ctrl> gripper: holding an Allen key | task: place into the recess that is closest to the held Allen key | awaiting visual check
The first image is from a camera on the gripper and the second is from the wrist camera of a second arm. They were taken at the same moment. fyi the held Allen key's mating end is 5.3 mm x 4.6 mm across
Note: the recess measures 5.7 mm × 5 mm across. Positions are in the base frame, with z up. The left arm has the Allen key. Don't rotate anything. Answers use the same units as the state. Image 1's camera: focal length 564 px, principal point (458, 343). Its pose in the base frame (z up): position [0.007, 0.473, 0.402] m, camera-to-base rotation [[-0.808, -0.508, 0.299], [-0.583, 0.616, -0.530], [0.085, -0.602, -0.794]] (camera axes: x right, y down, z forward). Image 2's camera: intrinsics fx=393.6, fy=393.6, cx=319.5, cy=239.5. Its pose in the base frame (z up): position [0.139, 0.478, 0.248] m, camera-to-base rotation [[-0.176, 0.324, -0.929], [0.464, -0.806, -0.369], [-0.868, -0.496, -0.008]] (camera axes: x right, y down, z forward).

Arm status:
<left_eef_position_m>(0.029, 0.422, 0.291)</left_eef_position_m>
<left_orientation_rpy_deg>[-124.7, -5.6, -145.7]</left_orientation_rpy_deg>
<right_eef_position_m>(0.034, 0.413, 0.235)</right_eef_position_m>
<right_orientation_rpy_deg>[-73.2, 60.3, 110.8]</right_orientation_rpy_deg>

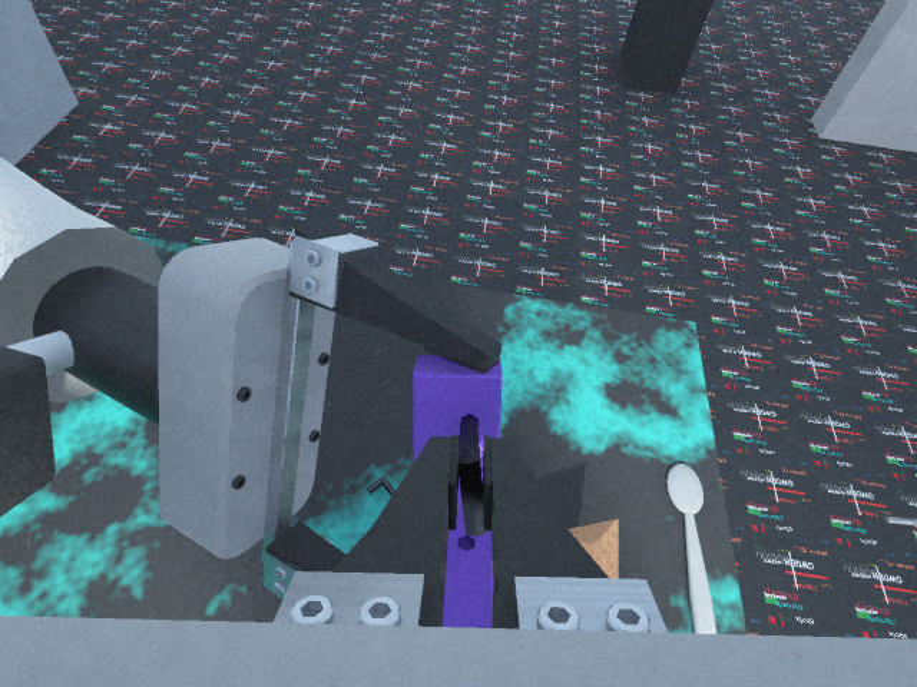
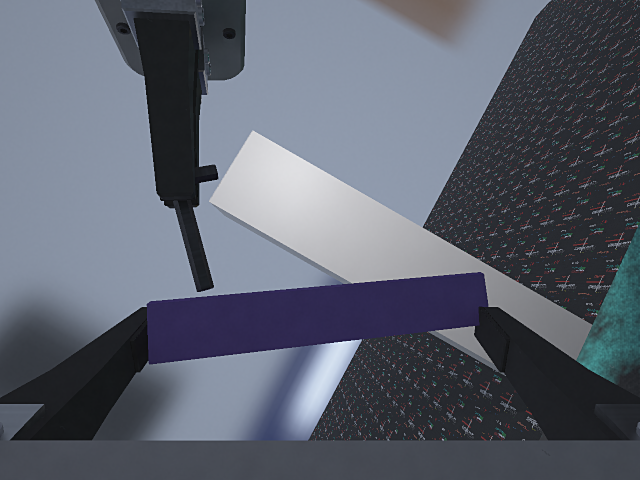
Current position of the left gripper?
(0.029, 0.422, 0.291)
